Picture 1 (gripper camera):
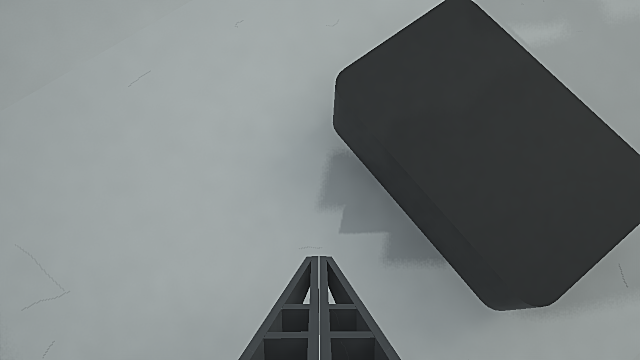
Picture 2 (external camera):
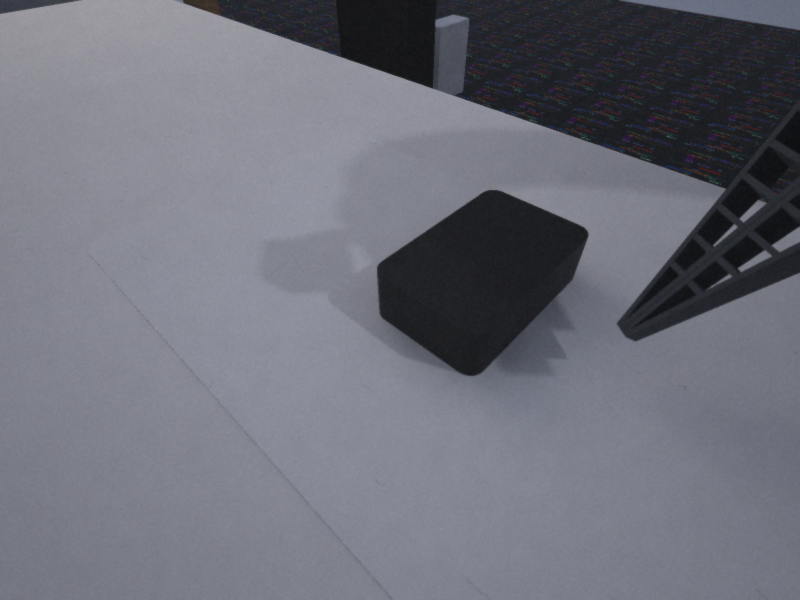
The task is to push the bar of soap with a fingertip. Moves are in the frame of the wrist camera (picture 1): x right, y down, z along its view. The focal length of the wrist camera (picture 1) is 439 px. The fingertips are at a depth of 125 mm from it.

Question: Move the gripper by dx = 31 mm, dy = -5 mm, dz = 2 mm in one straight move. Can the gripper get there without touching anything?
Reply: Yes.
